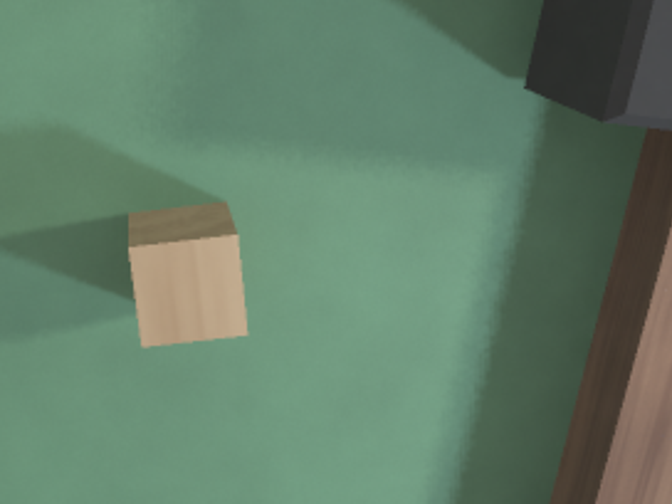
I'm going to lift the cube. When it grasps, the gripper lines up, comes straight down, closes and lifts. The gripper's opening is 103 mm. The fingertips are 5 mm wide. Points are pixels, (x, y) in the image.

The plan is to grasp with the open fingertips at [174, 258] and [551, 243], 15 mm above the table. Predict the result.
A finger hits the cube on the way in.
